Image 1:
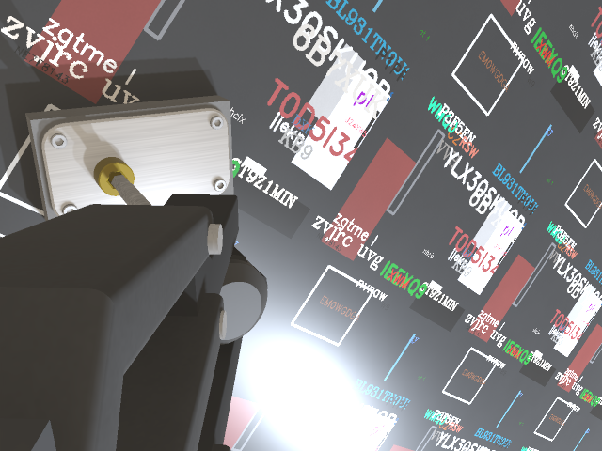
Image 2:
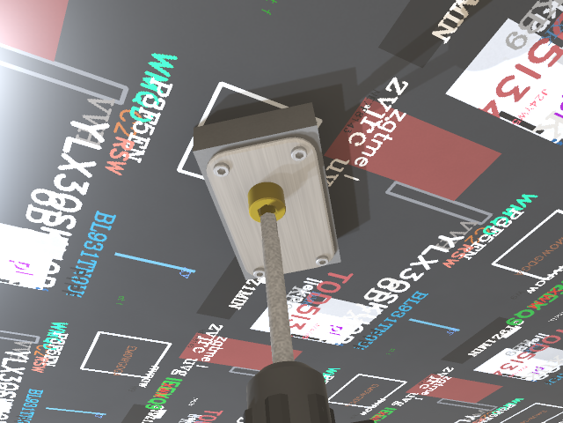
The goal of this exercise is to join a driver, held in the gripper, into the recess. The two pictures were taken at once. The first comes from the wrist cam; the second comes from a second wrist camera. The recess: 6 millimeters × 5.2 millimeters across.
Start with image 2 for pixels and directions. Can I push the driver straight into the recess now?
Yes. It's lined up and straight, so push it straight in.
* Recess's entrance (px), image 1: (116, 179)
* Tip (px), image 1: (119, 181)
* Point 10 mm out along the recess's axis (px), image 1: (124, 188)
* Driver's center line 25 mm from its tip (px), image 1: (139, 204)
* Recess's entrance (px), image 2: (267, 211)
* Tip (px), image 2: (268, 217)
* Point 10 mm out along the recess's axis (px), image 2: (270, 234)
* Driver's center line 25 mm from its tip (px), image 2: (274, 278)
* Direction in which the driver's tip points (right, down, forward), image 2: [-0.09, -0.72, 0.69]
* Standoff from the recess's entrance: 2.5 mm
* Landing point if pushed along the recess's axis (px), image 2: (267, 211)
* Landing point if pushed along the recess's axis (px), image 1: (117, 179)
